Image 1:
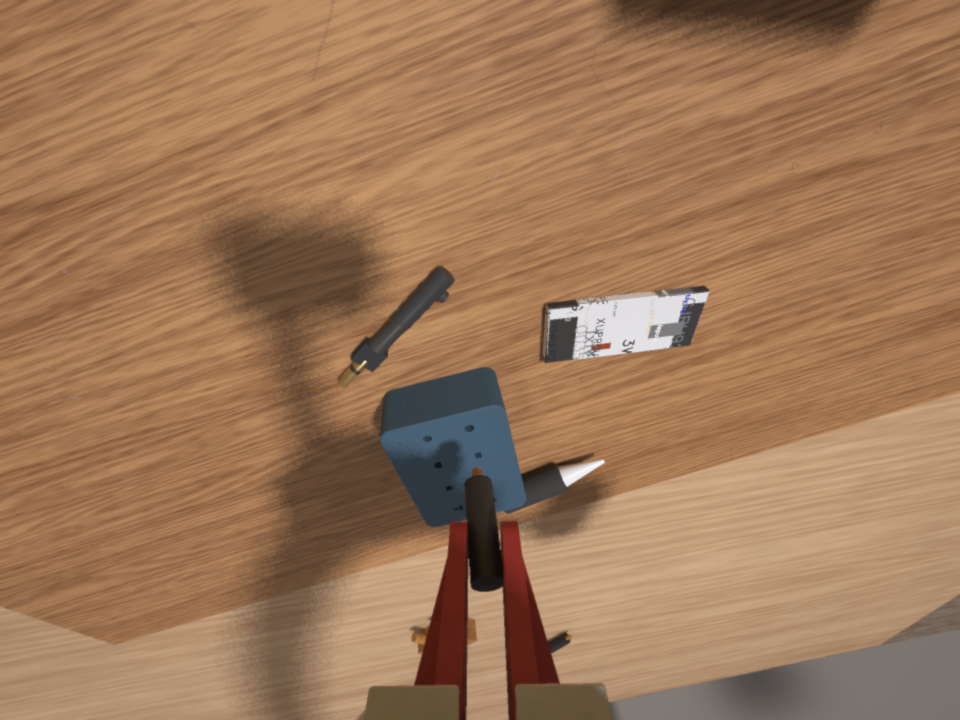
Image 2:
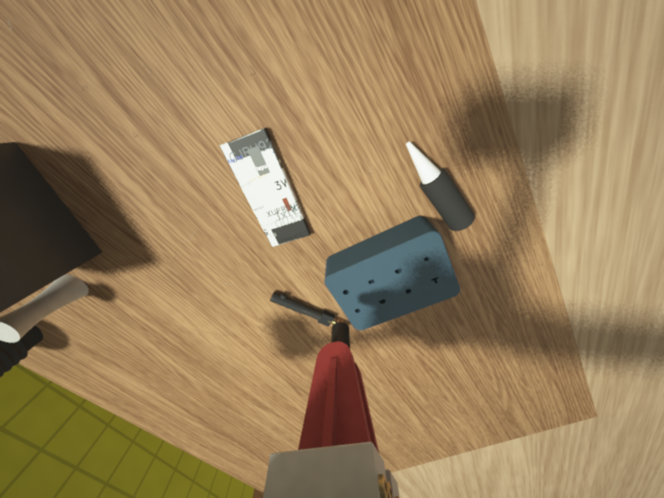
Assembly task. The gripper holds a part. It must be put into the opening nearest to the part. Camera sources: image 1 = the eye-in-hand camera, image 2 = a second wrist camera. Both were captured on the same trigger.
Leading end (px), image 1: [476, 470]
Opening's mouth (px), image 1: [469, 428]
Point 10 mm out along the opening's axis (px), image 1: [472, 448]
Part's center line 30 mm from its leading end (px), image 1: [485, 558]
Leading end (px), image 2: [340, 320]
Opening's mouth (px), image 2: [345, 292]
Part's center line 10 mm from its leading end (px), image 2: [340, 335]
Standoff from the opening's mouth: 22.9 mm
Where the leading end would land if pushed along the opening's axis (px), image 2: [340, 293]
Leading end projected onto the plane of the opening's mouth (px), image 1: [469, 421]
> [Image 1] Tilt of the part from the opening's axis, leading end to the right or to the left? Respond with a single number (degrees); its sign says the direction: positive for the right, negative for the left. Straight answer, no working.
3
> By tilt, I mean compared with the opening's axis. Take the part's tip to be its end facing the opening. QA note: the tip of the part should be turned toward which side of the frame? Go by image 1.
Left
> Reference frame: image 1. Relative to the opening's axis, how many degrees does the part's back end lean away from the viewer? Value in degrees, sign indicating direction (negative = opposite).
-1
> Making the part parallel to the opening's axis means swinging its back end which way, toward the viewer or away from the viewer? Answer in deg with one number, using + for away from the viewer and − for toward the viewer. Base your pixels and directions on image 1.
1
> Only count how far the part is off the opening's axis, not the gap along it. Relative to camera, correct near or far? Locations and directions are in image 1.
Far
